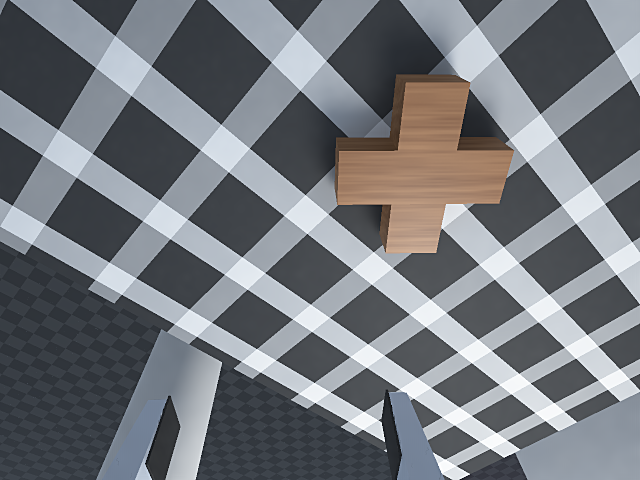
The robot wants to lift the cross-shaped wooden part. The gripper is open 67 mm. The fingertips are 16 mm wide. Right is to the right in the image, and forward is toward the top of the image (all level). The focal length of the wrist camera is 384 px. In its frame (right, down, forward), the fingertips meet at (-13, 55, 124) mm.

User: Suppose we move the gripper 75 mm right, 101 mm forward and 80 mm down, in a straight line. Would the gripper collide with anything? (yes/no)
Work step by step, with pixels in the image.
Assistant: Path of the gripper's tip: (280, 408) to (481, 36)
Height above the table: 97 mm to 17 mm
Nothing is in the way.
Answer: no

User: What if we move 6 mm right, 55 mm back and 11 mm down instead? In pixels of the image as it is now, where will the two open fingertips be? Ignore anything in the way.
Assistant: (223, 466) and (381, 461)

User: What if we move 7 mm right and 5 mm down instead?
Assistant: (201, 397) and (400, 391)
